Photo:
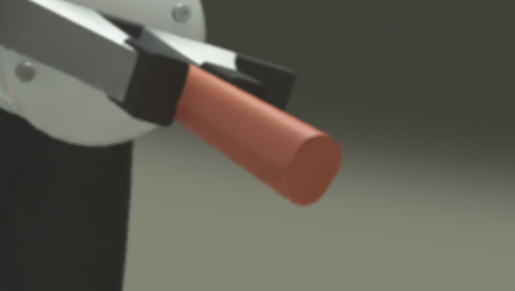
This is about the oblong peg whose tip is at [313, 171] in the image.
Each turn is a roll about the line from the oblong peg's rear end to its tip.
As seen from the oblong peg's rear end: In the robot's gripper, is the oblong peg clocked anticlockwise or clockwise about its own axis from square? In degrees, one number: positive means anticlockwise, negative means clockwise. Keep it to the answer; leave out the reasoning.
15
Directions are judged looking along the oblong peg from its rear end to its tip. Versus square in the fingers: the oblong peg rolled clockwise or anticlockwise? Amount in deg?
Anticlockwise, 15 degrees
